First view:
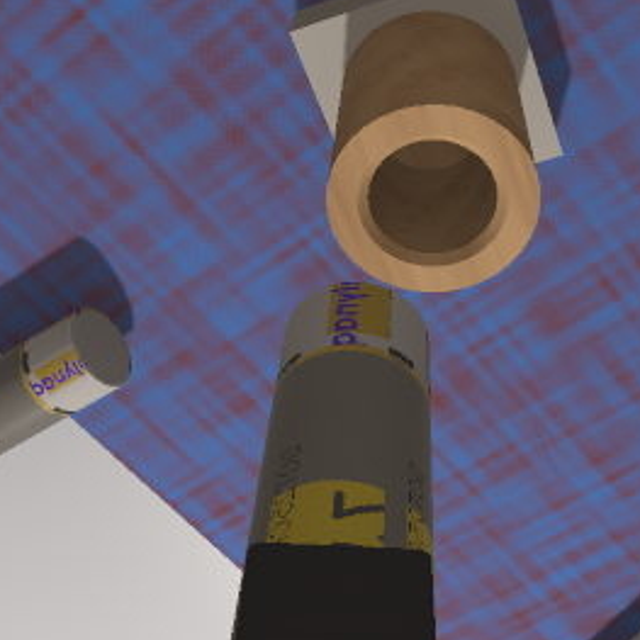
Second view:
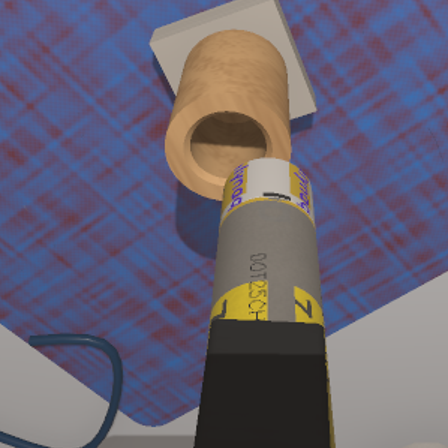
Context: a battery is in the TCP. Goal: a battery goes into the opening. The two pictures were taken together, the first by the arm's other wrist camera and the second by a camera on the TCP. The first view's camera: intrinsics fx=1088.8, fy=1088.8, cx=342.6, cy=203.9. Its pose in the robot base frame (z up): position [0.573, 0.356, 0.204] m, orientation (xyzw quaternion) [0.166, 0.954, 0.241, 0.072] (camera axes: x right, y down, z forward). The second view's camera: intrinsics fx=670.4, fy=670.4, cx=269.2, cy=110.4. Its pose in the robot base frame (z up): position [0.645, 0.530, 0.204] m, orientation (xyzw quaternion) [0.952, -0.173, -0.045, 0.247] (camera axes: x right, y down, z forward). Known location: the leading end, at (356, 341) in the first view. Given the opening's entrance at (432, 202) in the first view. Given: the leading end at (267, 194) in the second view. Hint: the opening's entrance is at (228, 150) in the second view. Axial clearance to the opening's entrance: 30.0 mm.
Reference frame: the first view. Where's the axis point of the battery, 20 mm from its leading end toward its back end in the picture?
(349, 432)
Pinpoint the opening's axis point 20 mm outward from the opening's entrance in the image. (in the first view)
(434, 267)
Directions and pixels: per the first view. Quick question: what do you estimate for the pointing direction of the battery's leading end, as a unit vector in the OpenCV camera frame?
[0.06, -0.48, 0.87]
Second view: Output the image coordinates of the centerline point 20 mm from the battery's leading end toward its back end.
(267, 250)
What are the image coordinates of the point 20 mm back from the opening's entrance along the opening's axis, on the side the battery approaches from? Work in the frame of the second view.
(223, 192)
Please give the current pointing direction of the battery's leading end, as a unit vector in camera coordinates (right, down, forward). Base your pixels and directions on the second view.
[0.00, -0.49, 0.87]
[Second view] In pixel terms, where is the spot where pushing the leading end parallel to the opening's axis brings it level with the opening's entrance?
(268, 129)
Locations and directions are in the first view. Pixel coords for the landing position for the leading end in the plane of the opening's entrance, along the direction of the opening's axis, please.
(364, 236)
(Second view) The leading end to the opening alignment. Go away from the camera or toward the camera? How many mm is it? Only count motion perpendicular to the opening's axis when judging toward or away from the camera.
7 mm away
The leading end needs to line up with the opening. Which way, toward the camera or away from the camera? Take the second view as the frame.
Away
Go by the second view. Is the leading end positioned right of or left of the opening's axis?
Right
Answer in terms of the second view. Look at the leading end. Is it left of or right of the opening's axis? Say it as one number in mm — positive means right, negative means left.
11
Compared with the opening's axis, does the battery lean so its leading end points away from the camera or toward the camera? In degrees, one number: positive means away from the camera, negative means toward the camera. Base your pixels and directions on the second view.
0
